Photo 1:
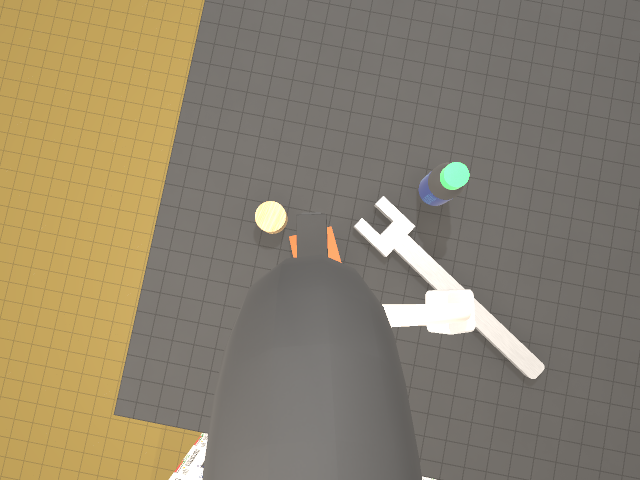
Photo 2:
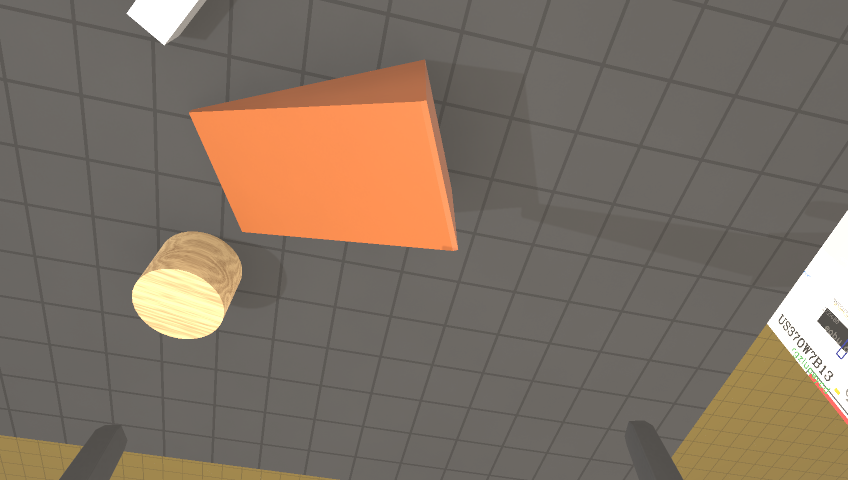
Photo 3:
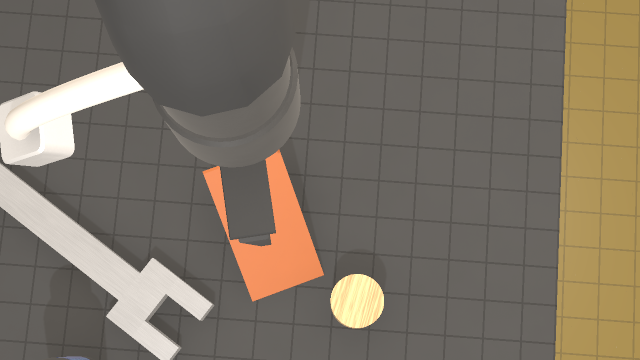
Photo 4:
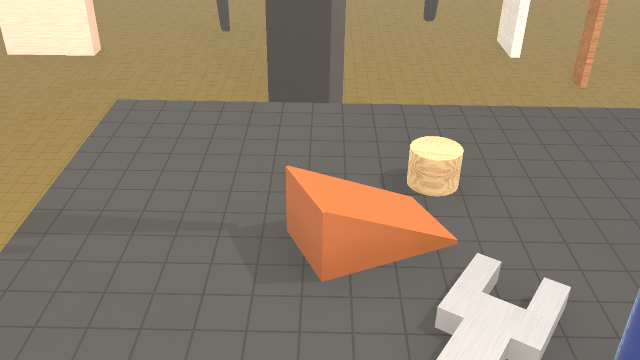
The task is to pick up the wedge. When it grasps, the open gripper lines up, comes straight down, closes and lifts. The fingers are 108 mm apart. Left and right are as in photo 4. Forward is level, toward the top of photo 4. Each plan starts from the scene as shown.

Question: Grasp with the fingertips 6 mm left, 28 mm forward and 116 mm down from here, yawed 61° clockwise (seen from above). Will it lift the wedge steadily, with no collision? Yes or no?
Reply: No

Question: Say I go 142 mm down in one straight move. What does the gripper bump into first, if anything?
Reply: The wedge
